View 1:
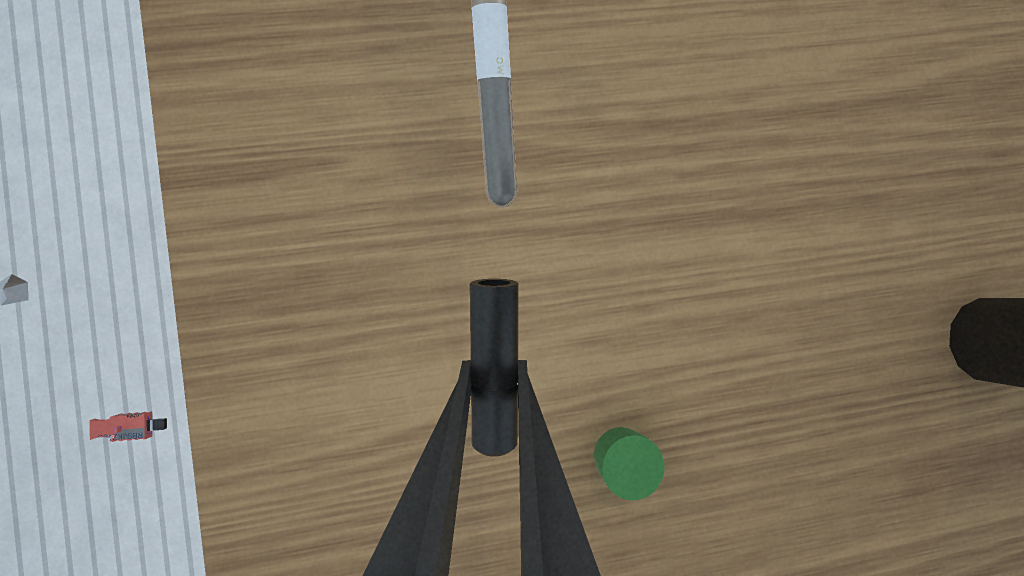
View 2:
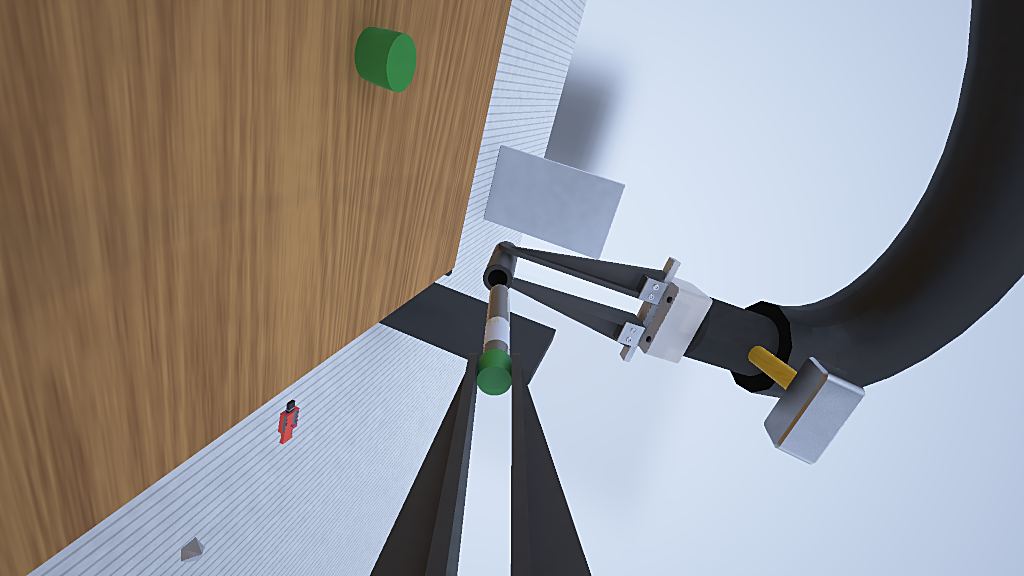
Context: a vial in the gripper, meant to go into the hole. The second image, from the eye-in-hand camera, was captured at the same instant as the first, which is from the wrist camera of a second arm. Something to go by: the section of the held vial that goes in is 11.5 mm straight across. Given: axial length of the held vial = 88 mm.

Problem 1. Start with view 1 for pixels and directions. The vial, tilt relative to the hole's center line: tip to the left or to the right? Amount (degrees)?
right, 4 degrees
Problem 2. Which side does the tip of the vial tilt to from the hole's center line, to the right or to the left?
right
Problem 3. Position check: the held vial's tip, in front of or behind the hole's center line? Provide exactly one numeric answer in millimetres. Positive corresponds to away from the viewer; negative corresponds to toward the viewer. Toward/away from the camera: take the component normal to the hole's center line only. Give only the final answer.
-3.1
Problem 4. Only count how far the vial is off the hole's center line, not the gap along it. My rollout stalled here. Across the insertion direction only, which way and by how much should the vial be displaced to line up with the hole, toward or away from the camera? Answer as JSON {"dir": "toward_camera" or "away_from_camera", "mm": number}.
{"dir": "away_from_camera", "mm": 3.1}
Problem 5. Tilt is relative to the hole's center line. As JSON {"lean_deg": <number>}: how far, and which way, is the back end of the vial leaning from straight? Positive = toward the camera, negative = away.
{"lean_deg": 5}
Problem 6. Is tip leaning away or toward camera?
away
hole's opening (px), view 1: [494, 282]
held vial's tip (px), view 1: [502, 207]
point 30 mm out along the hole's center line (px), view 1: [493, 203]
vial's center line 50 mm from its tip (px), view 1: [492, 58]
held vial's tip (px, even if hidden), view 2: [500, 290]
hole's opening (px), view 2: [497, 279]
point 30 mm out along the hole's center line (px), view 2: [492, 294]
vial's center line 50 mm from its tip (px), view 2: [497, 333]
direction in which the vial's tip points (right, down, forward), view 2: [-0.01, -0.39, 0.92]
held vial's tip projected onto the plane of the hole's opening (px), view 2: [504, 276]
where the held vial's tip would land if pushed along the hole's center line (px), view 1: [502, 284]
